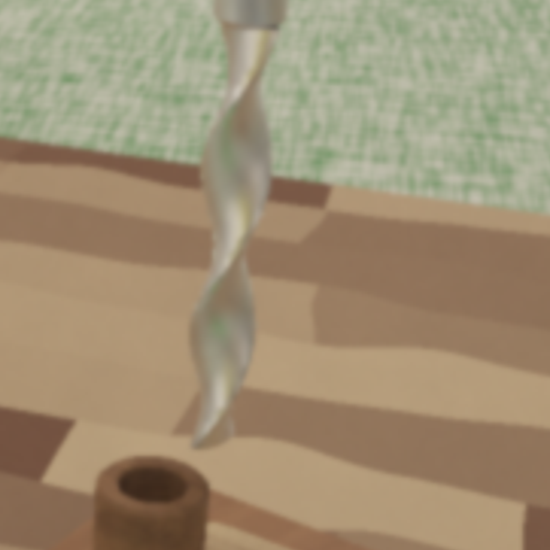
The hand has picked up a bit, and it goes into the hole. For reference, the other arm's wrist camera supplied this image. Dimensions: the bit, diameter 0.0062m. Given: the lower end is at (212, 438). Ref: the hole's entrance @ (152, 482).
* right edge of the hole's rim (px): (188, 485)
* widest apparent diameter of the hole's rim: 70 px
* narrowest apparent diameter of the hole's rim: 37 px
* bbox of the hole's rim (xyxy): [117, 464, 188, 501]
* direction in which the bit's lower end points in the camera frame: [-0.04, 0.85, 0.52]
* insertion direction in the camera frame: [-0.03, 0.83, 0.55]

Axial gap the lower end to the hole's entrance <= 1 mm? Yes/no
no
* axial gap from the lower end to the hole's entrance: 4 mm
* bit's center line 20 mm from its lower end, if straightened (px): (229, 240)
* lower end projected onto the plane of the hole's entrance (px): (209, 470)
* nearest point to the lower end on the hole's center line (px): (155, 449)

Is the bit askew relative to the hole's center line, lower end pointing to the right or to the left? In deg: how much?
0 degrees

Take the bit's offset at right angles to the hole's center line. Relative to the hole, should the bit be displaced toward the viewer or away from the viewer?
Toward the viewer

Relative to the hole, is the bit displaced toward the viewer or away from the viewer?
Away from the viewer

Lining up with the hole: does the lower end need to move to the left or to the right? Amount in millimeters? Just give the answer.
5 mm left

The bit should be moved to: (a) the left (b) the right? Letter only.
a

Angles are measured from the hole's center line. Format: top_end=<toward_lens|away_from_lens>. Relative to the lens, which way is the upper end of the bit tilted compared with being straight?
top_end=away_from_lens

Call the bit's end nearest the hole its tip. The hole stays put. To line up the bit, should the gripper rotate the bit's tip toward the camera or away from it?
Rotate the tip 2° away from the camera.
